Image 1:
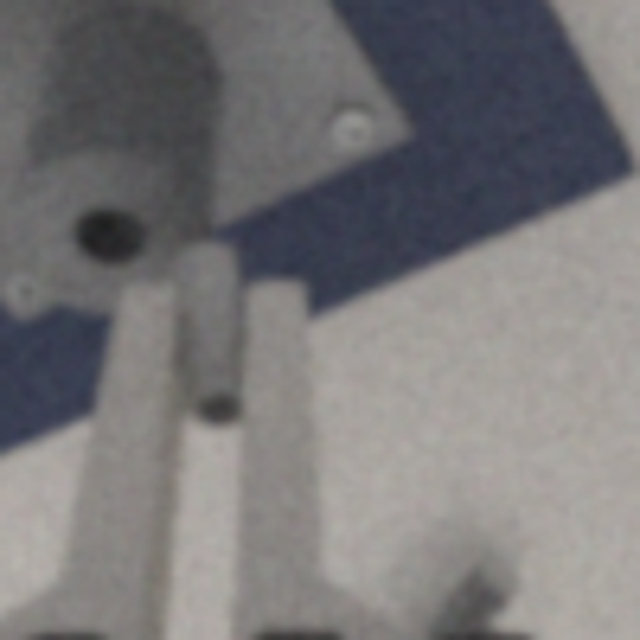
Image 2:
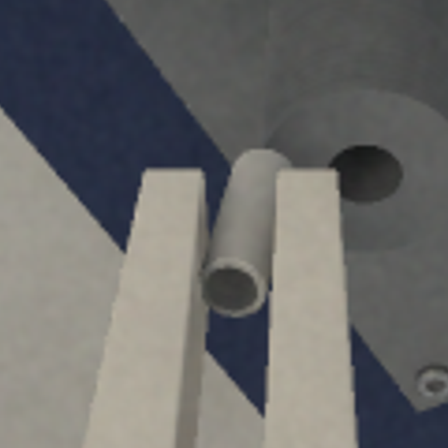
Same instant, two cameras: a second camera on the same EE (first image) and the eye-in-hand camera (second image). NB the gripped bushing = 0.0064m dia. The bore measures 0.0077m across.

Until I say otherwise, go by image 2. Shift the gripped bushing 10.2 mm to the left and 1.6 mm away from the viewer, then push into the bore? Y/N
No. That move goes the wrong way. Swing the gripped bushing's back end 6.4° to the right and 7.6° away from the viewer, pivoting on its tip. Shift the gripped bushing 10.2 mm to the right and 1.6 mm away from the viewer. Then push it straight in.
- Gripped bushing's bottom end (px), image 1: [206, 263]
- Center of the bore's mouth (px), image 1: [110, 236]
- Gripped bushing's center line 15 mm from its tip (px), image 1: [216, 373]
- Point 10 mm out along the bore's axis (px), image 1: [100, 297]
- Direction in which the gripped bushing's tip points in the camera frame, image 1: [-0.11, -0.77, 0.63]
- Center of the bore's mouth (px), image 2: [364, 174]
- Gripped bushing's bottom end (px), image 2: [263, 176]
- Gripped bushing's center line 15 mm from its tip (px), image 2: [239, 260]
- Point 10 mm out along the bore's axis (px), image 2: [365, 239]
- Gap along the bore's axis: 2.5 mm
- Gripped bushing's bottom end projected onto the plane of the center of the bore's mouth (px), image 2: [264, 160]
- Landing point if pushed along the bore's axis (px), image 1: [207, 248]
